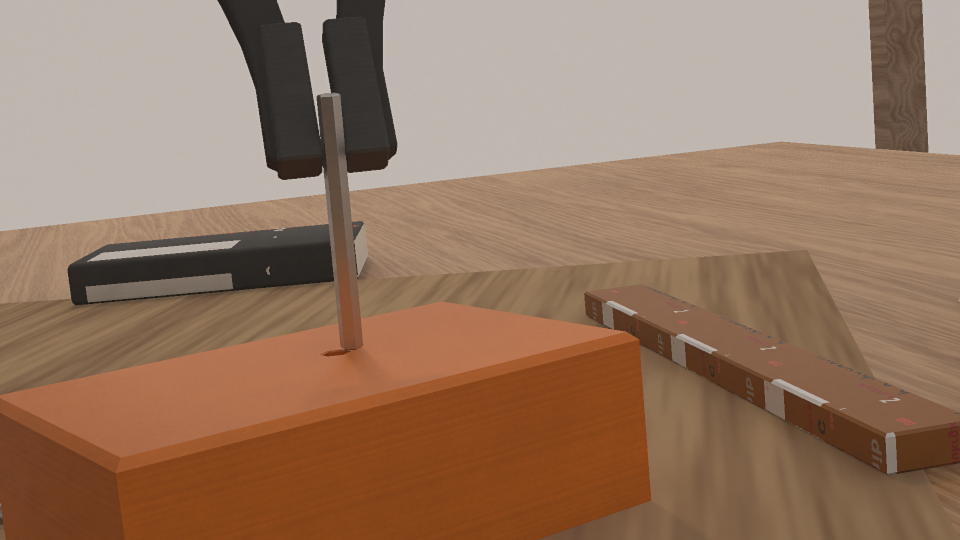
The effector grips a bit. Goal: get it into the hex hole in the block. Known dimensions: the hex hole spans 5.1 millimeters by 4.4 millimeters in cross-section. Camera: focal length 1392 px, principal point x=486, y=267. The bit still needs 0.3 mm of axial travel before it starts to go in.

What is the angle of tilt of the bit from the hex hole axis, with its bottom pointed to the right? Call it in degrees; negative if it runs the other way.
-1
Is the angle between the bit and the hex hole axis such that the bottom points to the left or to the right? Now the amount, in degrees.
1° left
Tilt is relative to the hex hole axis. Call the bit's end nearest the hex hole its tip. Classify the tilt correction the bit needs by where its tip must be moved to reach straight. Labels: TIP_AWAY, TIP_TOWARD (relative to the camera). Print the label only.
TIP_TOWARD
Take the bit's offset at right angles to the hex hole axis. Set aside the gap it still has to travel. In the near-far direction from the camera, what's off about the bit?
It's too far from the camera.
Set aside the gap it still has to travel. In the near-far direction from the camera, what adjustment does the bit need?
Move it nearer the camera.
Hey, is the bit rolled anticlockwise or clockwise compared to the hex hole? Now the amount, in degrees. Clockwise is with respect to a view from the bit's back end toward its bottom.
10° clockwise
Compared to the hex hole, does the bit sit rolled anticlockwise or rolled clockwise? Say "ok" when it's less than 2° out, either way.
Clockwise
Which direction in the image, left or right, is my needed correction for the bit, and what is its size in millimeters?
Left, 3.1 mm
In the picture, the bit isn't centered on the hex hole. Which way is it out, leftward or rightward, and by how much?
Rightward, 3.1 mm
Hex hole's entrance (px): x=335, y=352
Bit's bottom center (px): x=352, y=347
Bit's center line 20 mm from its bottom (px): x=341, y=240
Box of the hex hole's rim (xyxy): [321, 349, 348, 355]
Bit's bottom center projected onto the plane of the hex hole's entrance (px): x=352, y=349
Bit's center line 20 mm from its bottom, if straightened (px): x=340, y=238
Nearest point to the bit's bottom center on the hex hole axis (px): x=335, y=351
